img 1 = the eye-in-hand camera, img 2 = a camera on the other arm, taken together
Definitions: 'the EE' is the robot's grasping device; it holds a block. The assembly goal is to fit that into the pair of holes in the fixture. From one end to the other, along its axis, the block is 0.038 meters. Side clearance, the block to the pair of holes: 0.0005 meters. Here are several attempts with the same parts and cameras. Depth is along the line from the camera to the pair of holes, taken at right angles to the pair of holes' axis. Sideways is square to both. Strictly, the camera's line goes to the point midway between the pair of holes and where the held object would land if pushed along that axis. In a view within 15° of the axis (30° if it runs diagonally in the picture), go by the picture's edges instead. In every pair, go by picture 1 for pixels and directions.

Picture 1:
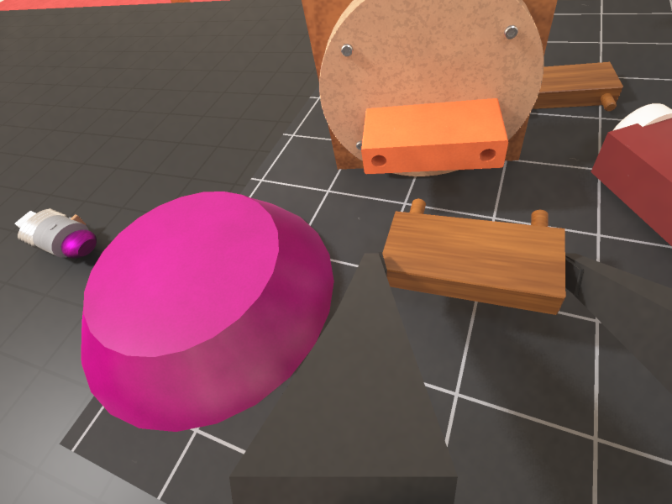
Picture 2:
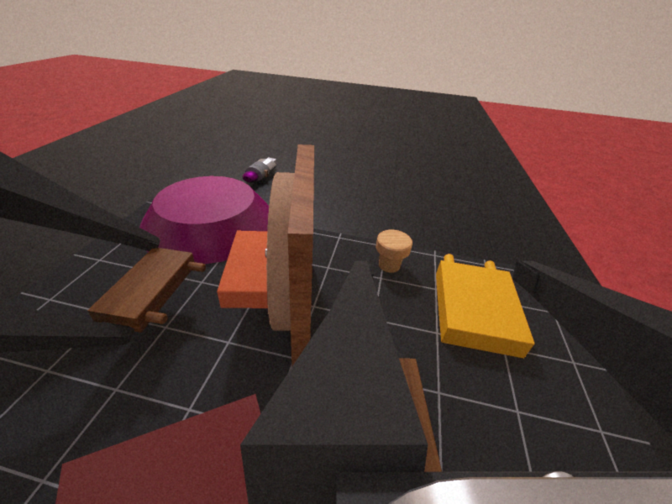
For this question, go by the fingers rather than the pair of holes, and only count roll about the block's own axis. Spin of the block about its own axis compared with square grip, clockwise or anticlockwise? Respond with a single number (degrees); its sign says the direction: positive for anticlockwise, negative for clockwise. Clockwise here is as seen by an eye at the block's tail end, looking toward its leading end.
11.8
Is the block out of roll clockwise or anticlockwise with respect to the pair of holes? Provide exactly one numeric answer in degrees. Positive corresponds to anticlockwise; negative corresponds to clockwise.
1.9
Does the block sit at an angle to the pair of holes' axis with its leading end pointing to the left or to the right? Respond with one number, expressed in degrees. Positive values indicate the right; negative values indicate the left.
11.8
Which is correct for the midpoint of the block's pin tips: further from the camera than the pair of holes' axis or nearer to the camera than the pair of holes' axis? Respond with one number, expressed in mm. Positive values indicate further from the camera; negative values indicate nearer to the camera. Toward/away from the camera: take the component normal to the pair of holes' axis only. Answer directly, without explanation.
8.5
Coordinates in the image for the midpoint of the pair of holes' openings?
(431, 158)
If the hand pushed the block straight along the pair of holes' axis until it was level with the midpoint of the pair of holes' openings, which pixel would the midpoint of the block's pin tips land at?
(471, 168)

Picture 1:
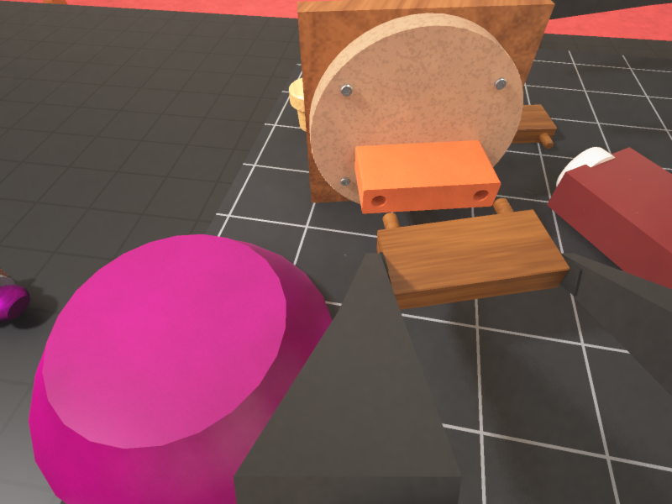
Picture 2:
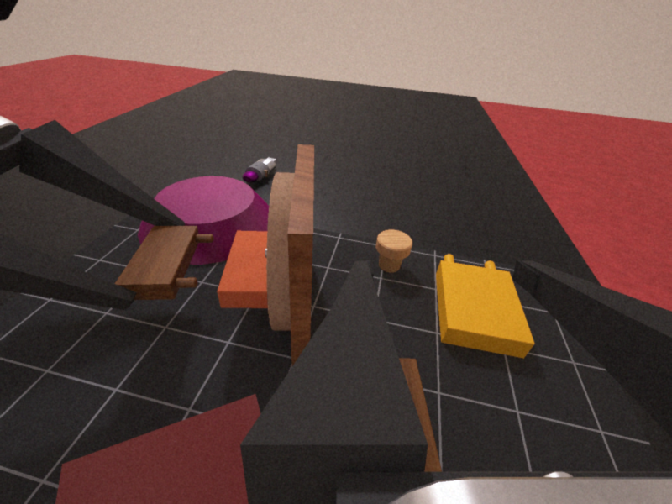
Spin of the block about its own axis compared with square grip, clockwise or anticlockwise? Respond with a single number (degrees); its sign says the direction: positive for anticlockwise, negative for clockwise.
3.1
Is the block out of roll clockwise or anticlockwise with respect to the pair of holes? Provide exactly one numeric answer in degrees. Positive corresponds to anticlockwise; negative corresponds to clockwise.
3.1
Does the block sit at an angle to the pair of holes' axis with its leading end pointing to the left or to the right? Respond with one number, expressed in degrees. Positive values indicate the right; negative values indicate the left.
-2.7
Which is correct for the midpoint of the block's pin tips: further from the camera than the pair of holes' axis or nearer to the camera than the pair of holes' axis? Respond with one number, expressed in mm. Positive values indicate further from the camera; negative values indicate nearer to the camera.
-5.6
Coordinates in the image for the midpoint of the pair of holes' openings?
(430, 198)
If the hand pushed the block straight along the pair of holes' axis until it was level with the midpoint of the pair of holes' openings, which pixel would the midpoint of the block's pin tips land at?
(436, 186)

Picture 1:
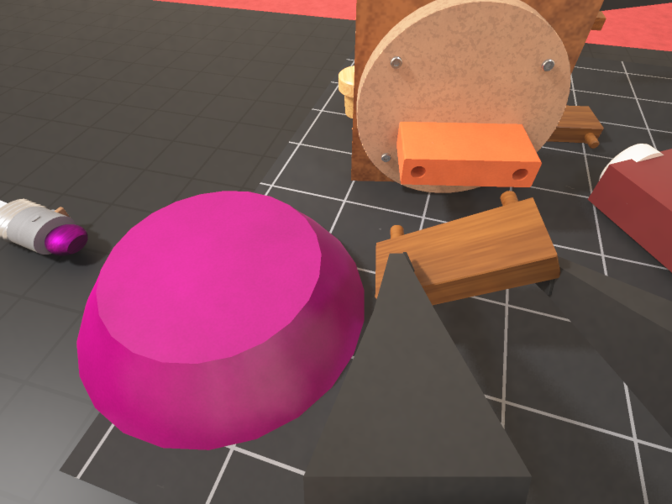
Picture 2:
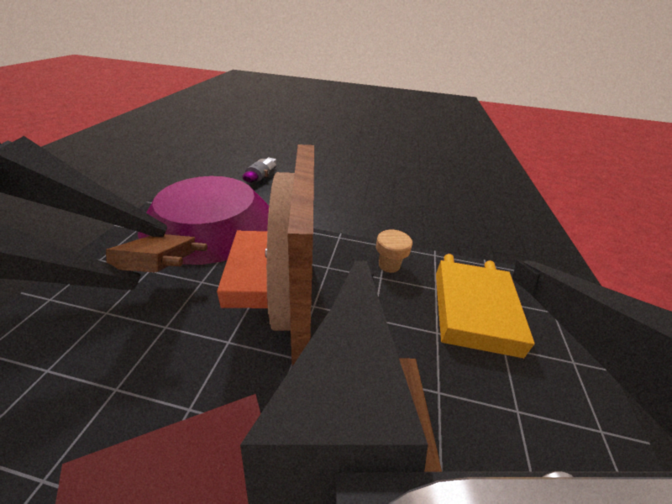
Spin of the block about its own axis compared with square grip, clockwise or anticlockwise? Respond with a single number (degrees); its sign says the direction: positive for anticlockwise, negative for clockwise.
26.8
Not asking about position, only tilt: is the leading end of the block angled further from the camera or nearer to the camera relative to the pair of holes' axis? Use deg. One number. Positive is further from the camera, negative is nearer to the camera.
3.6
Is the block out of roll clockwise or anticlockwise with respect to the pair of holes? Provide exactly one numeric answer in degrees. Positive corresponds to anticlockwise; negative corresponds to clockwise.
27.1
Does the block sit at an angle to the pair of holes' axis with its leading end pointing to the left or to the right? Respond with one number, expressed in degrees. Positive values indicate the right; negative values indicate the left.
1.1
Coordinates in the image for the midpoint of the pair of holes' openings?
(469, 173)
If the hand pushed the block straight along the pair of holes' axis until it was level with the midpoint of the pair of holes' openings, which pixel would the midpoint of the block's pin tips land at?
(441, 174)

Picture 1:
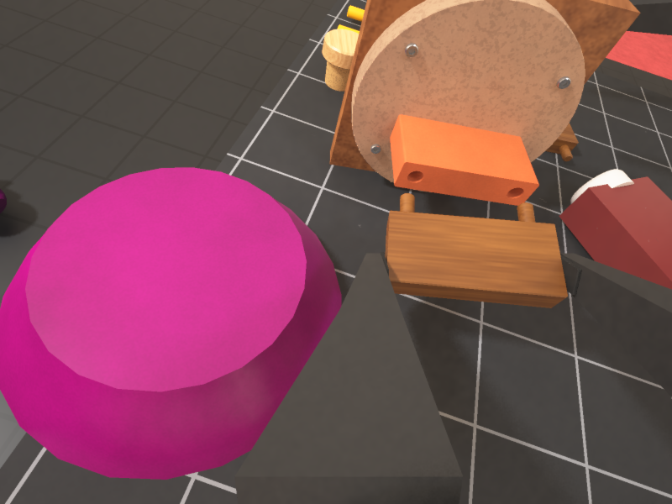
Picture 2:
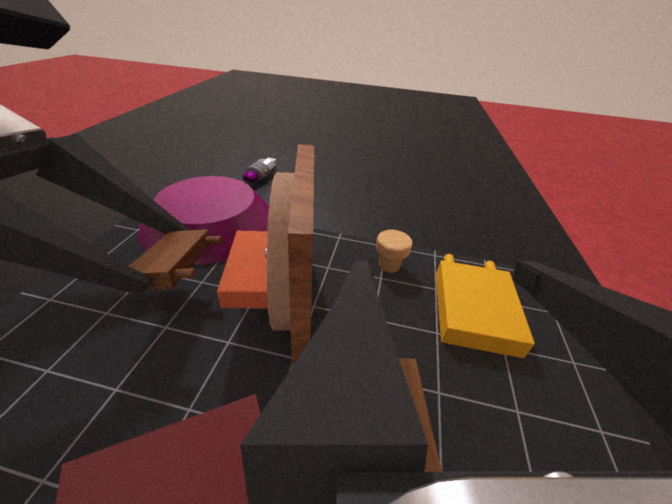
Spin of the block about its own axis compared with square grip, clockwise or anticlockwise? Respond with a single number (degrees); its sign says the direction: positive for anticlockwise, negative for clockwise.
0.5
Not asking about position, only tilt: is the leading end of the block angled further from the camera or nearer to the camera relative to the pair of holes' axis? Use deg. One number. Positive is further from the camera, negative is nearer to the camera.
-4.7
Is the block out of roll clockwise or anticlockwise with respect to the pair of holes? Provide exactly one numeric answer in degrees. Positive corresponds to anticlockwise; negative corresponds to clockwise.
11.6
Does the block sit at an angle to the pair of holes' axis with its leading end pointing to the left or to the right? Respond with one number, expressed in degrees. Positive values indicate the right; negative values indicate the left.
7.5
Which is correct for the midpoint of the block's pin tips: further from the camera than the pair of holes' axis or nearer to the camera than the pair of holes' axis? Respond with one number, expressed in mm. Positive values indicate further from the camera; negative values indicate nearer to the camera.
-6.3
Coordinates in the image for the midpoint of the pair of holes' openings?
(466, 185)
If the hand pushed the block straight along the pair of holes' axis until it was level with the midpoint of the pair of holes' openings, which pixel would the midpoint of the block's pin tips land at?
(459, 176)

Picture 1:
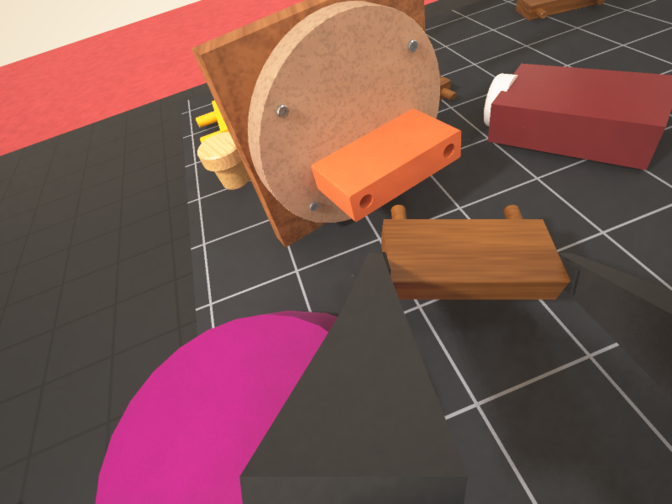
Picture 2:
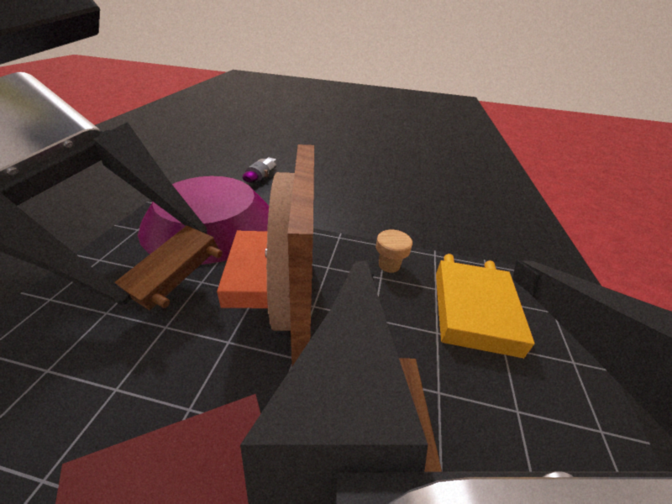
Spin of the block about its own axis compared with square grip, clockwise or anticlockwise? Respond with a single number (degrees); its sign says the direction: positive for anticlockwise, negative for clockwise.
0.0
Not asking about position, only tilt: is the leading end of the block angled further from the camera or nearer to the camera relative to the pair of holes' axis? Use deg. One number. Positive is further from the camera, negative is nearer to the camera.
19.6
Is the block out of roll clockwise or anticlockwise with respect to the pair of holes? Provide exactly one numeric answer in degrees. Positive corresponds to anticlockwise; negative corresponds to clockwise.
-10.2
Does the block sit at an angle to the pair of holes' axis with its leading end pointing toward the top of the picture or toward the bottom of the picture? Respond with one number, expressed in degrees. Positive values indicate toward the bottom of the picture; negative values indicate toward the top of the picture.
-28.9
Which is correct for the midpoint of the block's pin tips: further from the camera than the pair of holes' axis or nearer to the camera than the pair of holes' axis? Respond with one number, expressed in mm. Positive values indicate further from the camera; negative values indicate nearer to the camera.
7.9
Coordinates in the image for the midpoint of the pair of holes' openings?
(409, 175)
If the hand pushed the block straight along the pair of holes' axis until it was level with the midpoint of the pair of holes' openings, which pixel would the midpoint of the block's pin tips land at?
(417, 184)

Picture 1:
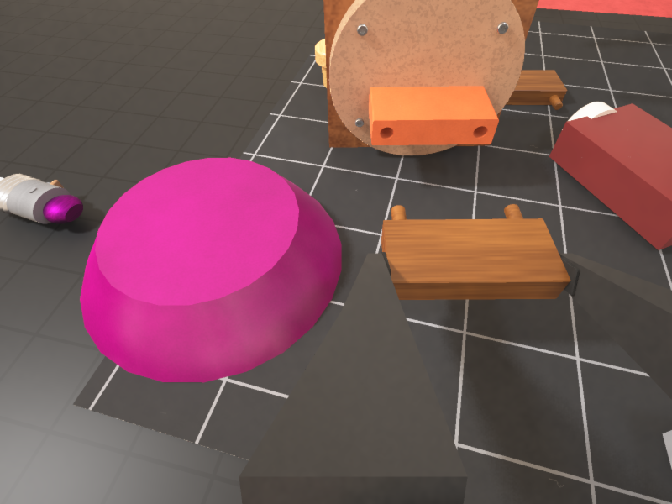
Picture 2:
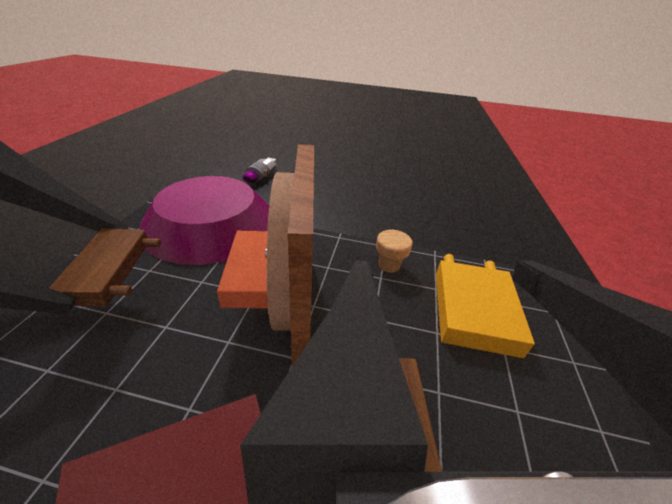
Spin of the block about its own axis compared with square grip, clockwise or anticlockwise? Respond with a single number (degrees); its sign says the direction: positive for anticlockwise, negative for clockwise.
0.8
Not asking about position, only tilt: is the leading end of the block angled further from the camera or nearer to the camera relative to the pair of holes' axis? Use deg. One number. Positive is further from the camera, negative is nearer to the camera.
0.0
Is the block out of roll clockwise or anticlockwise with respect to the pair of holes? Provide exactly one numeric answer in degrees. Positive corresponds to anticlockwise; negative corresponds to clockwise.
0.0
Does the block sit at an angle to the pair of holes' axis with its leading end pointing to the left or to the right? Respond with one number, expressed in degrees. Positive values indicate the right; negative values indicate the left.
0.0
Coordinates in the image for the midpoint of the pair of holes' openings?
(433, 132)
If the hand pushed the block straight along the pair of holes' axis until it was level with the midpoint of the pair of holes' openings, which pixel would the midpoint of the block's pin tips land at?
(434, 132)
